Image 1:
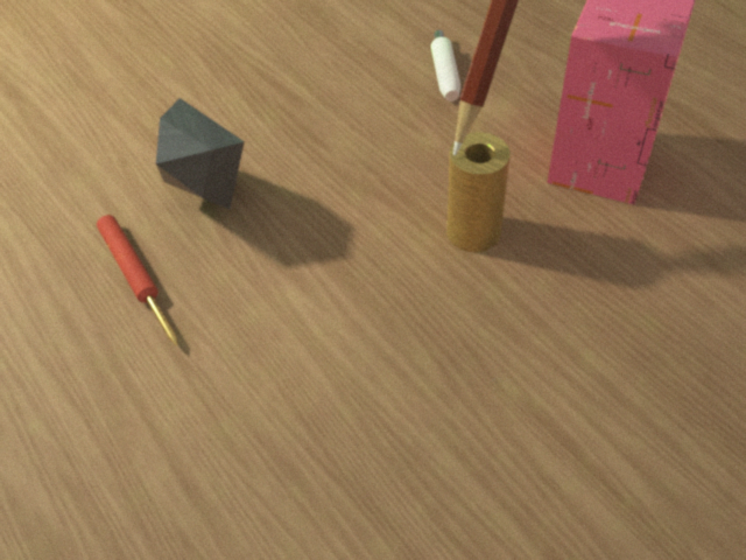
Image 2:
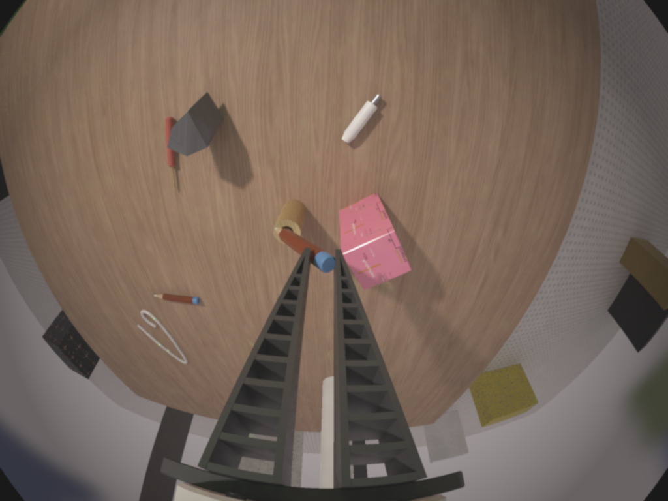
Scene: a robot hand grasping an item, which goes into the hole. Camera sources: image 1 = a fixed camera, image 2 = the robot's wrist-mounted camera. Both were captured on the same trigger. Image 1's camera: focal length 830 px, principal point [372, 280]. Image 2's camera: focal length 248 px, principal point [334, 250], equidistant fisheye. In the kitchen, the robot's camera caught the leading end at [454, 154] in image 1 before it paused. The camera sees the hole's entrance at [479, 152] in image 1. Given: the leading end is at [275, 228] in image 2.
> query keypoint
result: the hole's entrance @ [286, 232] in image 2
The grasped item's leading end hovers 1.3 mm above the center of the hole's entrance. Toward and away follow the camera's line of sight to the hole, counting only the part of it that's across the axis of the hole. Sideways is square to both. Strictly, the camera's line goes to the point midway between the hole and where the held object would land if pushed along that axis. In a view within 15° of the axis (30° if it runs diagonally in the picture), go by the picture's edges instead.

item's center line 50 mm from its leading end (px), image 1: [495, 29]
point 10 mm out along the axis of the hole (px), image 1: [481, 134]
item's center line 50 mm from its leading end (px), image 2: [299, 245]
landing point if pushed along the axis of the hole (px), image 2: [275, 227]
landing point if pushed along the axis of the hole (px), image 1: [454, 157]

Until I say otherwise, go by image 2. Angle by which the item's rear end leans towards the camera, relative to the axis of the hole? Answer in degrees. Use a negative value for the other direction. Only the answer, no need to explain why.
24.1

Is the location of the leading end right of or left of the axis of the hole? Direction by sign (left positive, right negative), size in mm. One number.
10.4

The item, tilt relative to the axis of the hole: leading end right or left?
left

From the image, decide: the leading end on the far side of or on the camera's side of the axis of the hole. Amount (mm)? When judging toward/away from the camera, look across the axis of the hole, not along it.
camera's side, 0.6 mm
